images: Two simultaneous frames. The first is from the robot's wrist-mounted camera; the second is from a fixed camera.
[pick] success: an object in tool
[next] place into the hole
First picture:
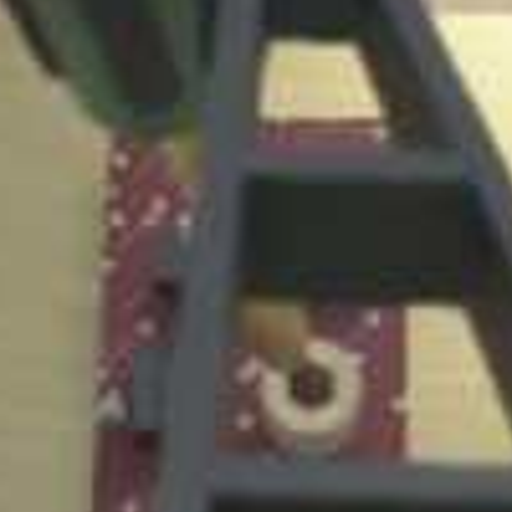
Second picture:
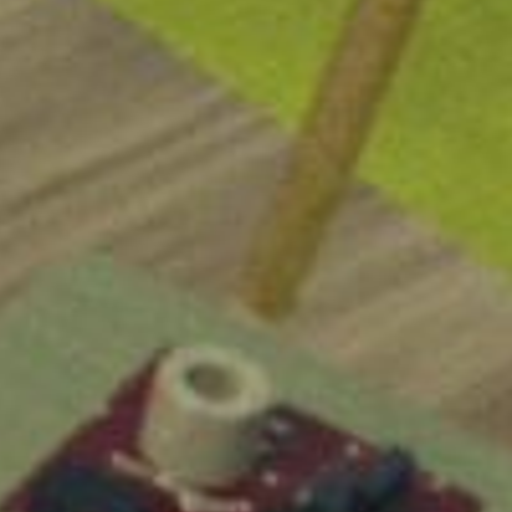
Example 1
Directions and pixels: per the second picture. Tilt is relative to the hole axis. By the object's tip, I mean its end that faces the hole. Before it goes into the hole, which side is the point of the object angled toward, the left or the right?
It's angled toward the left.

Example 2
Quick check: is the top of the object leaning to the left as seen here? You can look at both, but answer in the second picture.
No.

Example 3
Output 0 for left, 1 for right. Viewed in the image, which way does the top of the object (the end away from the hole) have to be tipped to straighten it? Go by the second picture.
0

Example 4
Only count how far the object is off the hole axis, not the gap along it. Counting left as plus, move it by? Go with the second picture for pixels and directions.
2 mm

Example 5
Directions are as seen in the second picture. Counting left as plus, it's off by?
-2 mm

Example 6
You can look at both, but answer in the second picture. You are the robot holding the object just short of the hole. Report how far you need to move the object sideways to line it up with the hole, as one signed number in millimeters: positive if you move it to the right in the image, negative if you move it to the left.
-2 mm

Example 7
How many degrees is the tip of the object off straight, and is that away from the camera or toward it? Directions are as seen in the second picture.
2°, toward the camera

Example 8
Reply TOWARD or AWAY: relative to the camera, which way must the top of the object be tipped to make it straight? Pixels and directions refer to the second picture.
TOWARD
